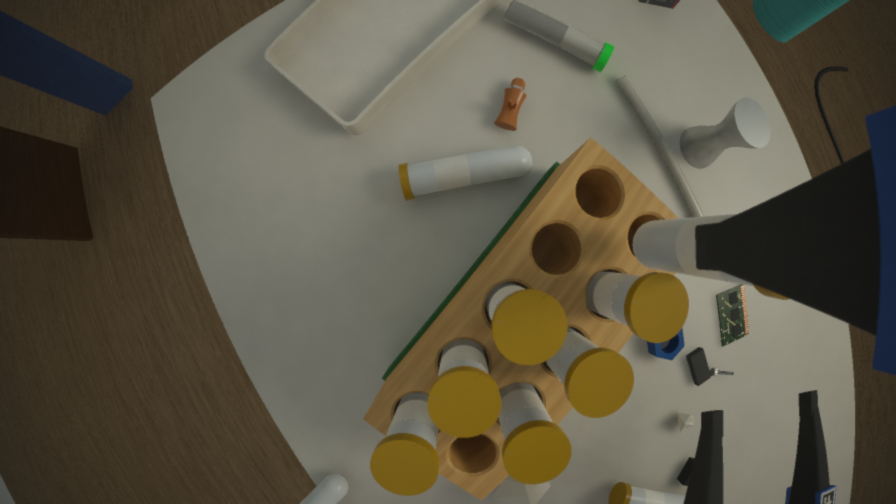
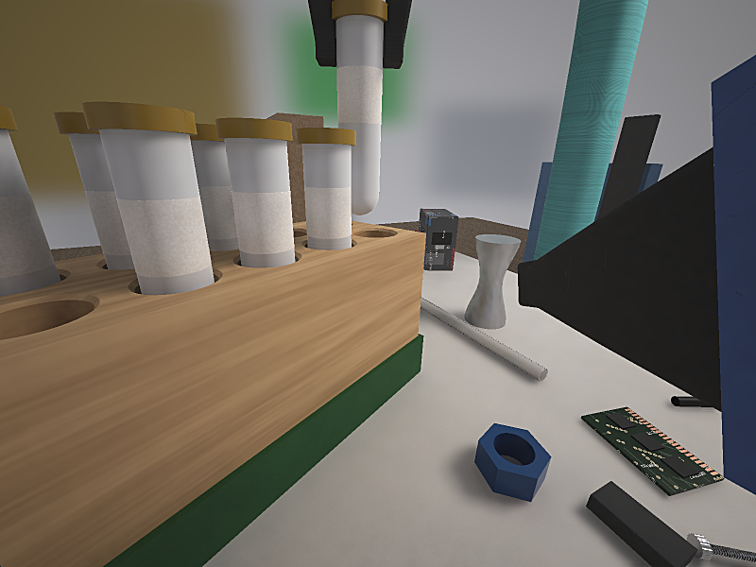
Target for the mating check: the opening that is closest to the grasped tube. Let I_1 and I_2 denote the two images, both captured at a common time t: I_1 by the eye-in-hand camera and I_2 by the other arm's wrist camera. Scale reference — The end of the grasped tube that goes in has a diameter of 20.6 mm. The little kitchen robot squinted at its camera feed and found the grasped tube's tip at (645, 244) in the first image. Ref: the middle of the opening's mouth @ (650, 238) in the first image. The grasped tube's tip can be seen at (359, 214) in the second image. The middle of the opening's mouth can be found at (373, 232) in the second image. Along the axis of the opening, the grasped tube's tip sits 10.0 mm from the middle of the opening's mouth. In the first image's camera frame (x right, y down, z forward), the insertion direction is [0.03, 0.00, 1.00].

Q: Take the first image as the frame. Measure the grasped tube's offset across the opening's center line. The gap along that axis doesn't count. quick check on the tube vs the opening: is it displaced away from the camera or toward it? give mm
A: toward the camera, 8.2 mm
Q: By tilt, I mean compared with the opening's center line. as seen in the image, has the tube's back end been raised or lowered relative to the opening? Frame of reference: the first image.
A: it's been lowered.
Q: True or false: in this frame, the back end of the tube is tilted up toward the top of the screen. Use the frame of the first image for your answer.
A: False
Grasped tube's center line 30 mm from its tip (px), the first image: (680, 245)
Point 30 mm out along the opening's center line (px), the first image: (682, 235)
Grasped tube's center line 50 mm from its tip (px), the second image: (359, 107)
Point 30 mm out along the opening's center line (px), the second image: (375, 174)
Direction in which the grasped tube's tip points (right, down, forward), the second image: [-0.02, 0.92, 0.40]
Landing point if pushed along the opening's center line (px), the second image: (359, 233)
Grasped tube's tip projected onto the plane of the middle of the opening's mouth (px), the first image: (635, 244)
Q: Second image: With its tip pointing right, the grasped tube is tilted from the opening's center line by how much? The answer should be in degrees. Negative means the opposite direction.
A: 0
